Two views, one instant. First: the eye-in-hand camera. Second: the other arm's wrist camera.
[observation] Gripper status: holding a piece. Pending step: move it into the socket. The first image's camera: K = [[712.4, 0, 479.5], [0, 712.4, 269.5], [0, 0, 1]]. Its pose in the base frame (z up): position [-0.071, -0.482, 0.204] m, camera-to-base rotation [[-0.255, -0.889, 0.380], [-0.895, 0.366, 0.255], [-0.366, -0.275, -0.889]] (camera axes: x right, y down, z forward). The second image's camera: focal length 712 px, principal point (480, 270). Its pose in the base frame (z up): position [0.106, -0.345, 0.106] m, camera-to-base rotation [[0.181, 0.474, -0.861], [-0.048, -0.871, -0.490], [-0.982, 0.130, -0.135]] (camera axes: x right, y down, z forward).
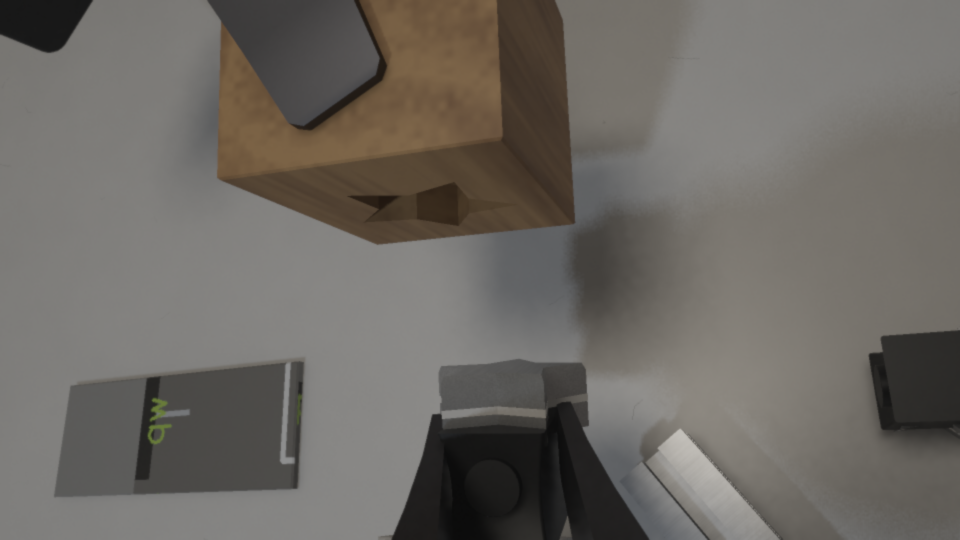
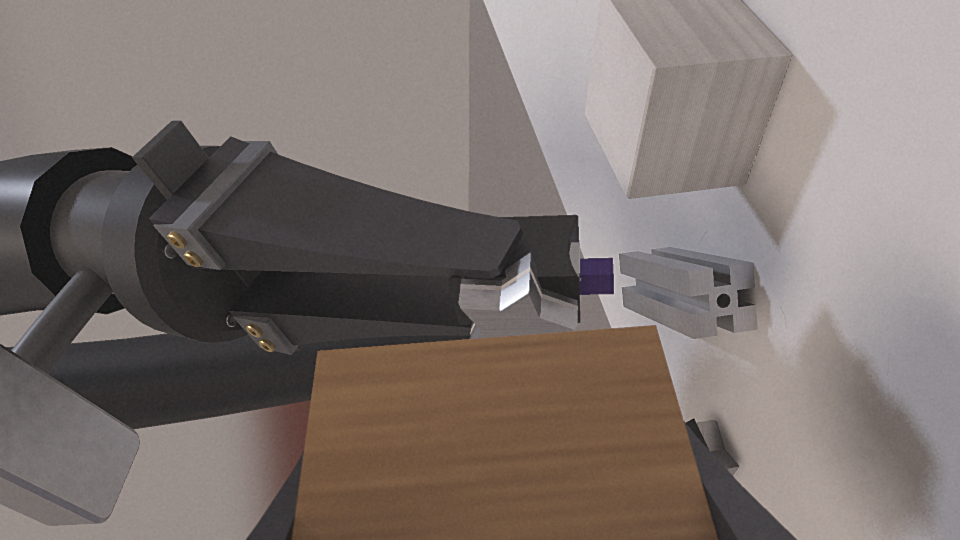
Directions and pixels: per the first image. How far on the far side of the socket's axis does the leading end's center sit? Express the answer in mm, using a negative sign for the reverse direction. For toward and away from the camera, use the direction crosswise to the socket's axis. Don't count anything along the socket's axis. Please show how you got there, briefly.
The first image: leading end at (505, 367), socket at (428, 207)
The second image: leading end at (513, 330), socket at (501, 412)
Let g be the gap along the axis, d the offset away from the first image's camera, and s the offset to the right in the first image
s ≈ 13.8 mm
In the first image it looks 30.6 mm out along the axis: 0.97 g + 0.25 d - 0.01 s = 30.6
In the second image it looks 4.7 mm across the axis (right is positive): 0.95 d + 0.31 s = 4.7
Solving: g = 31.6 mm, d = 0.4 mm
Final answer: 0.4
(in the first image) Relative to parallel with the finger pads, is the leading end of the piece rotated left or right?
Right
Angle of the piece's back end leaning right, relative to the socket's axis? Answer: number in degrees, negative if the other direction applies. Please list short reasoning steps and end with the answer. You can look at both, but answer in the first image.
Leading end at (505, 367)
30 mm back along its center line: (513, 525)
If it were straight, that would be at (512, 531)
The difference has a component of 2.7 px right
At about 5.34 px/mm, that's 2.7 / 5.34 = 0.5 mm
Its back end leans asin(0.5 / 30) = 1° that way, so its leading end points left
Final answer: 1
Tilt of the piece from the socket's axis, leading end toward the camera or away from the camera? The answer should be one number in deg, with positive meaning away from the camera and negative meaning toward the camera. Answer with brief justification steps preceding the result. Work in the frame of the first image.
If it were straight, the piece would be seen about 88° from end-on
It's seen about 96° from end-on
Its back end leans 96 - 88 = 8° away from the camera, so its leading end points toward the camera
Final answer: -8
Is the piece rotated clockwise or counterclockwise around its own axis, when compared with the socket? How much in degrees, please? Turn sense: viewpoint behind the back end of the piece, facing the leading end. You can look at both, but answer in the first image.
Clockwise, 4 degrees
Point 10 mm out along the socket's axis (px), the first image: (429, 257)
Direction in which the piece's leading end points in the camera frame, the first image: [-0.05, -1.00, 0.03]
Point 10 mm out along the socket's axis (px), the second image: (498, 372)
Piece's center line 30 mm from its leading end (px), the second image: (519, 243)
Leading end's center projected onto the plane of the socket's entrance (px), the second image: (526, 444)
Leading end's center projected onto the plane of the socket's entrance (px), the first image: (498, 205)
